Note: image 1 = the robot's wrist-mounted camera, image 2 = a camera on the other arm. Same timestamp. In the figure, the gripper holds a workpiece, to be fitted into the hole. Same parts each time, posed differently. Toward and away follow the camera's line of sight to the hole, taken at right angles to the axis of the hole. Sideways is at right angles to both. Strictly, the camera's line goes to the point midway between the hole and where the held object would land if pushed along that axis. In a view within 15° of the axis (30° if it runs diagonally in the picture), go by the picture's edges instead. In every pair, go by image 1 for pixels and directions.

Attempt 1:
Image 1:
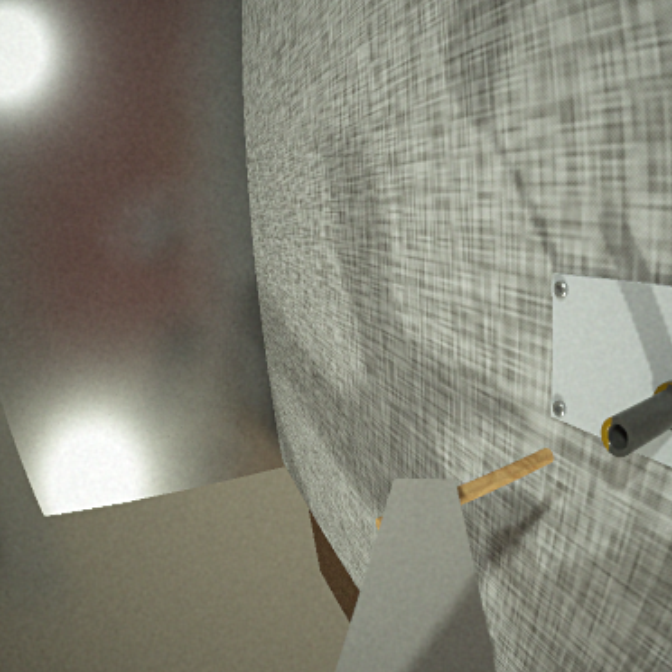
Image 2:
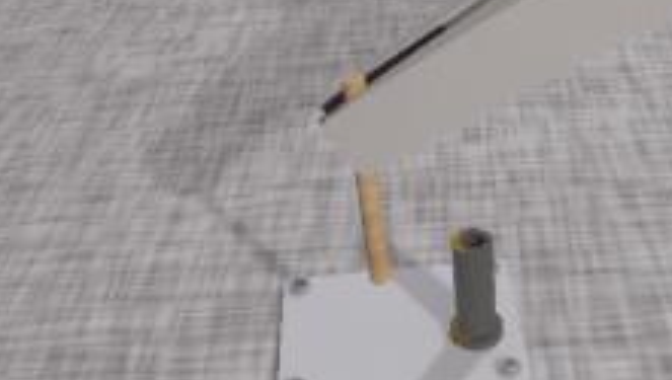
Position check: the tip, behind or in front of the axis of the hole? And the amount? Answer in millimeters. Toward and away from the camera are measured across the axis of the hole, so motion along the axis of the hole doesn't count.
29 mm behind
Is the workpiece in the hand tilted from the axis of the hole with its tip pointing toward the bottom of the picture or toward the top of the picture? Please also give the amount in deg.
1° up
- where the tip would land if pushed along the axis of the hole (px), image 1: x=550, y=454

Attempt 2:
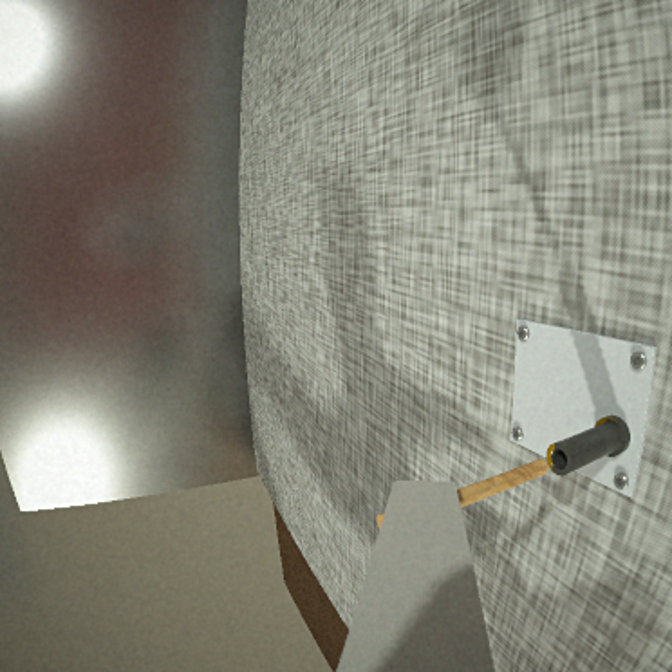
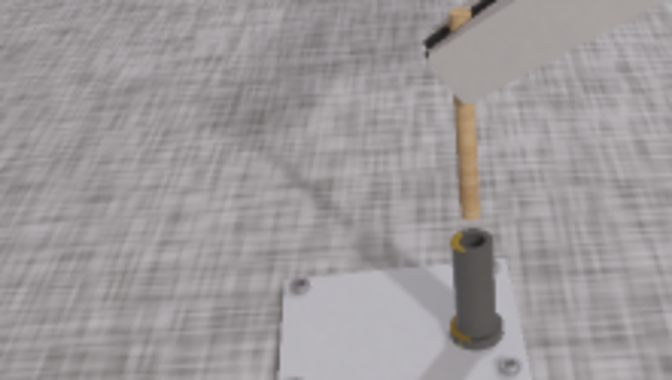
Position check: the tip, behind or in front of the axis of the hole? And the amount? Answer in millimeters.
0 mm
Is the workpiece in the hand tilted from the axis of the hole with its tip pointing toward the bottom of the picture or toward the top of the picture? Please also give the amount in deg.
0°
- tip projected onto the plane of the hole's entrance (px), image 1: x=558, y=459
